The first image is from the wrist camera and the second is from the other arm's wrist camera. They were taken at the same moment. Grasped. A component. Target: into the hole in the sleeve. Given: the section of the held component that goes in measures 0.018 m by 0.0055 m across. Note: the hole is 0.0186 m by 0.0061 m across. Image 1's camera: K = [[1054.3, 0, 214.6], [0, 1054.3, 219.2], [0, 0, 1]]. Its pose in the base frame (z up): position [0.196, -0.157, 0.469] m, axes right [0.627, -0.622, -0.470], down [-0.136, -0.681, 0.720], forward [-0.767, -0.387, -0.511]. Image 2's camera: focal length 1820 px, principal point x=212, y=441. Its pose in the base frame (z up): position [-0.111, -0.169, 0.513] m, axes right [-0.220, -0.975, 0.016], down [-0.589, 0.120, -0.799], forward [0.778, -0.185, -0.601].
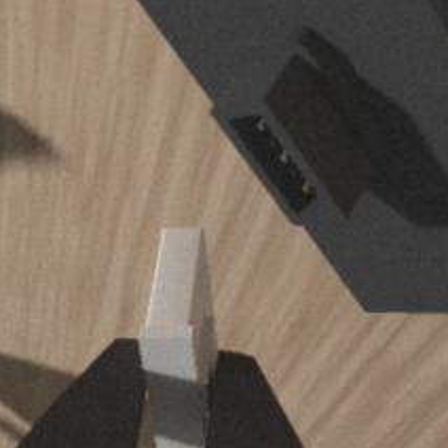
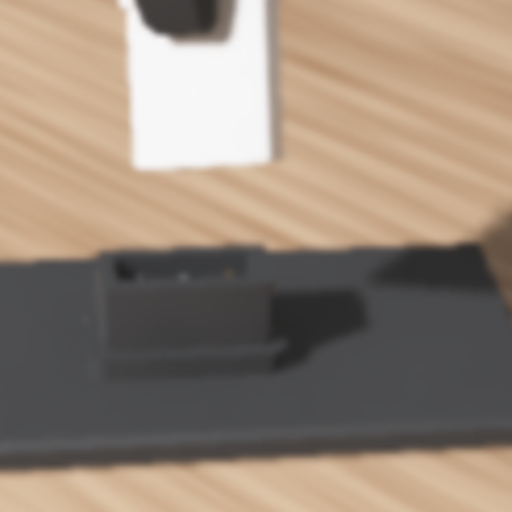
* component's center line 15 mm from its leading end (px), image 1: x=179, y=358
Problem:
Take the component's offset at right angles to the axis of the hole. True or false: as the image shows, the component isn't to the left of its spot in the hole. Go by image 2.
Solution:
True
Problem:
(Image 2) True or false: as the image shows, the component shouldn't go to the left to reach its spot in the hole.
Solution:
False
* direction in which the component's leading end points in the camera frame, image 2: [0.04, 0.99, 0.13]
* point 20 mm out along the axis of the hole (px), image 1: x=209, y=276
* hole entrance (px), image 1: x=278, y=166
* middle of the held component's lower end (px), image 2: x=209, y=166
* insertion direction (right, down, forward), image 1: [0.47, -0.72, 0.51]
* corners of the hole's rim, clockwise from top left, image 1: x=226, y=119, x=259, y=114, x=329, y=212, x=296, y=215
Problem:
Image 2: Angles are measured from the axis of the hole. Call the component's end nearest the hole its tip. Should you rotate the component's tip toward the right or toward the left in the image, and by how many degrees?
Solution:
Toward the left, 3°
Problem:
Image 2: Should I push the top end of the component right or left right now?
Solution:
Right
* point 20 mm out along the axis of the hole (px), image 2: x=185, y=130
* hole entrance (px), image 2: x=184, y=266
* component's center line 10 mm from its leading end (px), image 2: x=206, y=84
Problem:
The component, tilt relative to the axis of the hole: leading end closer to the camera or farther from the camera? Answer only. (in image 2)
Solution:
closer
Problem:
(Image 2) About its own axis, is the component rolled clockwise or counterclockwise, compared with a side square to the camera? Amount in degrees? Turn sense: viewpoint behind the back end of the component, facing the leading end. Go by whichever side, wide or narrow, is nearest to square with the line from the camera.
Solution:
23° clockwise
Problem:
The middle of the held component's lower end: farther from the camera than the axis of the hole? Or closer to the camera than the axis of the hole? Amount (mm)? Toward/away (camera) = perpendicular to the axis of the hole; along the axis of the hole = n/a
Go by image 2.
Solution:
6 mm closer
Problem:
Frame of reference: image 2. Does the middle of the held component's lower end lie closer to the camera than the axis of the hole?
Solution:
yes
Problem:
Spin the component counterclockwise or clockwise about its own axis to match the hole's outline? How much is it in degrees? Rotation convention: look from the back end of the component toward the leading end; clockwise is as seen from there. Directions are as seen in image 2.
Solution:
28° counterclockwise
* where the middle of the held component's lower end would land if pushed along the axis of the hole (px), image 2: x=207, y=292
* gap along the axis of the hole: 18 mm
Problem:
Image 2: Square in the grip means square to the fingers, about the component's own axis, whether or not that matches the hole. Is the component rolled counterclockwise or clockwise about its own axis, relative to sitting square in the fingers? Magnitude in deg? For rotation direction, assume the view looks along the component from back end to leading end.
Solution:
11° counterclockwise
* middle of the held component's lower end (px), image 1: x=190, y=280
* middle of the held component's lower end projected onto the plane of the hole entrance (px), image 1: x=252, y=183
